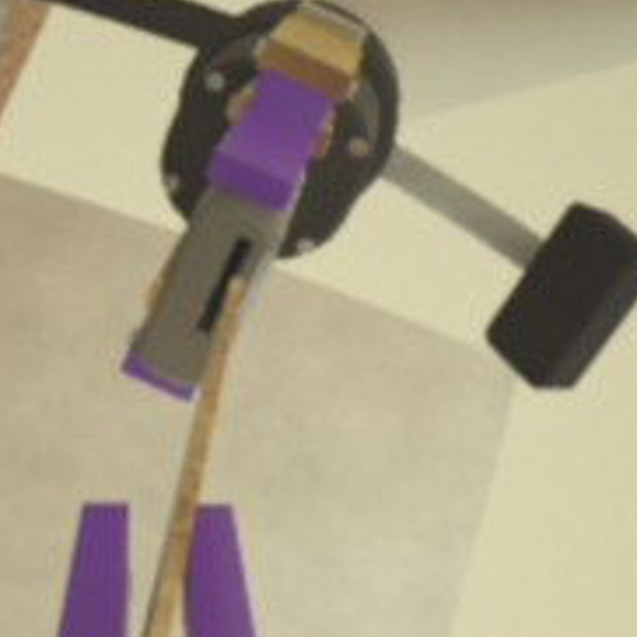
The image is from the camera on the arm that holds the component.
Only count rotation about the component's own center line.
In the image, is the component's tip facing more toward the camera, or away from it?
Away
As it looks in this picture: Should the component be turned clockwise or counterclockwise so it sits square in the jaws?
Counterclockwise
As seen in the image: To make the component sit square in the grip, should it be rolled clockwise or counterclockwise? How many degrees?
12 degrees counterclockwise
